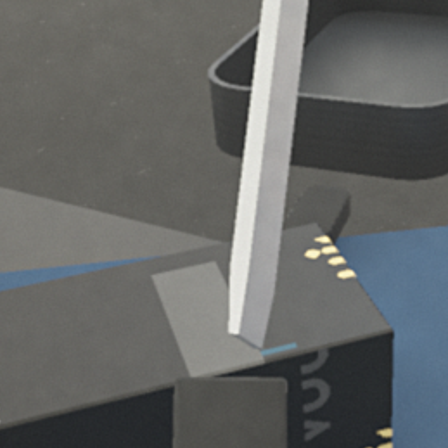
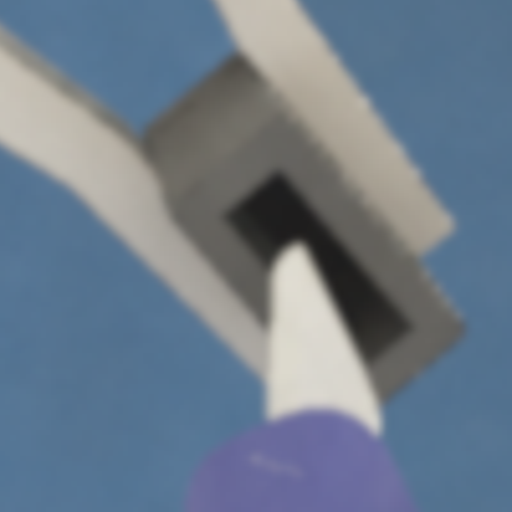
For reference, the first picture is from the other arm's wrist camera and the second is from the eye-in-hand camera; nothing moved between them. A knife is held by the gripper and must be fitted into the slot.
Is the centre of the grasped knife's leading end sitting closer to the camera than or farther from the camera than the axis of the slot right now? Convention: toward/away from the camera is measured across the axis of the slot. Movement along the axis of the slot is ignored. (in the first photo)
Farther
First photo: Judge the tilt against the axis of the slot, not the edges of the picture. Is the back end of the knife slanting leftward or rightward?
It slants rightward.
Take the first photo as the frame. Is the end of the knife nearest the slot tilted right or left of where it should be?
left
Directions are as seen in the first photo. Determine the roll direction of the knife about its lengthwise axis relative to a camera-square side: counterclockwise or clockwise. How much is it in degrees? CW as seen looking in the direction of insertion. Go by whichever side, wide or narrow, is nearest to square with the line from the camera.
16° clockwise
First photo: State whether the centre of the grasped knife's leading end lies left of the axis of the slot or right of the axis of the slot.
Right
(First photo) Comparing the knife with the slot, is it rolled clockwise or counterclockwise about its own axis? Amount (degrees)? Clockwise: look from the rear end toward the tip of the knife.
14° clockwise
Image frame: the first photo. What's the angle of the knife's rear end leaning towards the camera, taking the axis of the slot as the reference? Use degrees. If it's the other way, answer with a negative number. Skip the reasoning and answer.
1
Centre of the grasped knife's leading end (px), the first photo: [246, 341]
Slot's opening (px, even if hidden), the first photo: [234, 388]
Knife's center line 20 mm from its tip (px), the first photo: [263, 193]
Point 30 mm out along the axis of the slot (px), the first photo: [237, 160]
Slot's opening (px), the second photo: [318, 272]
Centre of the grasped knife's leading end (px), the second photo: [326, 312]
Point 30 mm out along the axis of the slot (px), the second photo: [355, 340]
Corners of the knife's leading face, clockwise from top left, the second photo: [288, 251], [300, 245], [364, 373], [351, 379]
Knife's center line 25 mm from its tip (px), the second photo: [327, 394]
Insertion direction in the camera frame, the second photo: [-0.09, -0.13, 0.99]
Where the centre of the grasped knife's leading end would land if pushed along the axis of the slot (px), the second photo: [319, 299]
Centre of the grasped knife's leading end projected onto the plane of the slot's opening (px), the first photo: [245, 389]
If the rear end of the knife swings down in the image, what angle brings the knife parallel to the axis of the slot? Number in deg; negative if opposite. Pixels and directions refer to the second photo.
-4
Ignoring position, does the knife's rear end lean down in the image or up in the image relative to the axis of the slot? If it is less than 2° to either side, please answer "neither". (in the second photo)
Down
